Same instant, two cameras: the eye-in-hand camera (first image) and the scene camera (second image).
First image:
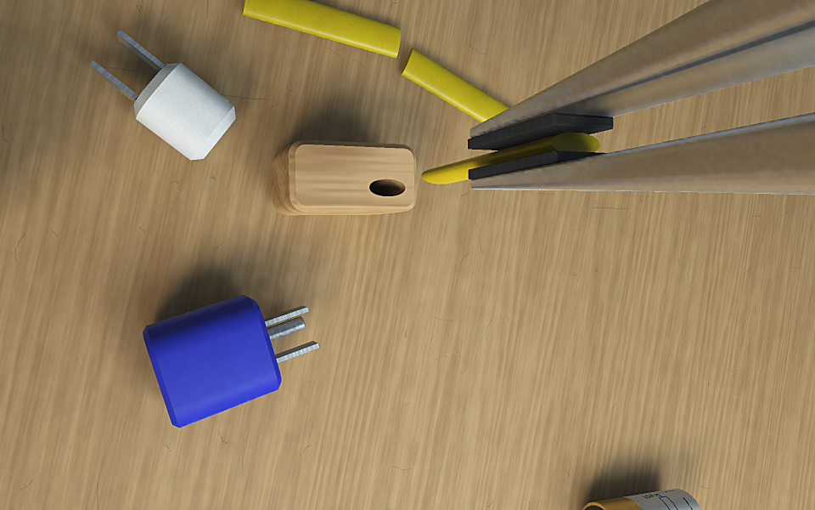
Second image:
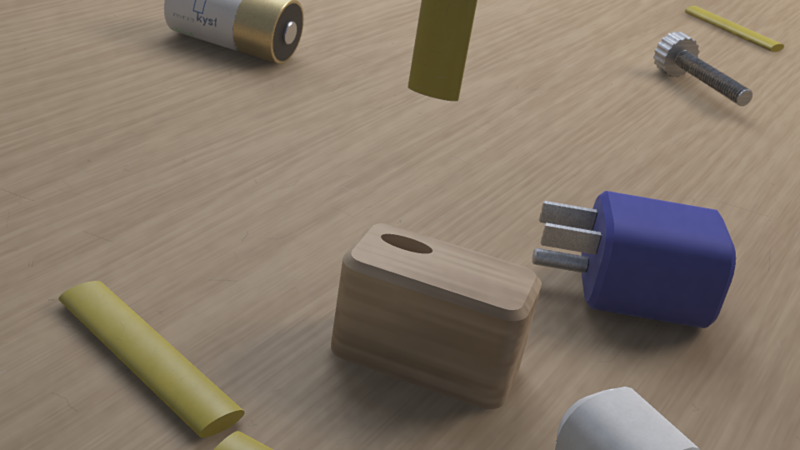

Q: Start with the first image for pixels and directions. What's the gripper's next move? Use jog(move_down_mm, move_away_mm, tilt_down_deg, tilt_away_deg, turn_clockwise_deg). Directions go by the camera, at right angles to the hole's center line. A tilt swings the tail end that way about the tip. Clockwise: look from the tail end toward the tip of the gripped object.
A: jog(0.0, 0.0, 1, 0, 0)
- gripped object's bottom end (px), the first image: (440, 176)
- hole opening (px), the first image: (387, 187)
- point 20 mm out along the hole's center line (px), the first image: (412, 182)
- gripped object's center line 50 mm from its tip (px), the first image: (551, 149)
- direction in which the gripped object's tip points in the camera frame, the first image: [-0.41, -0.01, 0.91]
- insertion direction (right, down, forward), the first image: [-0.41, -0.02, 0.91]
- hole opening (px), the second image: (406, 243)
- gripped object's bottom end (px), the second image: (433, 93)
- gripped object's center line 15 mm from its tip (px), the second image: (444, 27)
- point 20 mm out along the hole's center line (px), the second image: (419, 169)
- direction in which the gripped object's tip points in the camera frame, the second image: [-0.14, 0.85, 0.51]
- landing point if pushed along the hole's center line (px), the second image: (406, 243)
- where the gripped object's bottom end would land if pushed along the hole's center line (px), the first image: (387, 187)
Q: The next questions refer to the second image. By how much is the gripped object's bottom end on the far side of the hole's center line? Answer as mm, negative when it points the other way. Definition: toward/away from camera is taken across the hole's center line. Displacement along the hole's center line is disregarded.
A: 0.0
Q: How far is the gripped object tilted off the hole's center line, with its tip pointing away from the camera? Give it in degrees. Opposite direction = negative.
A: 1
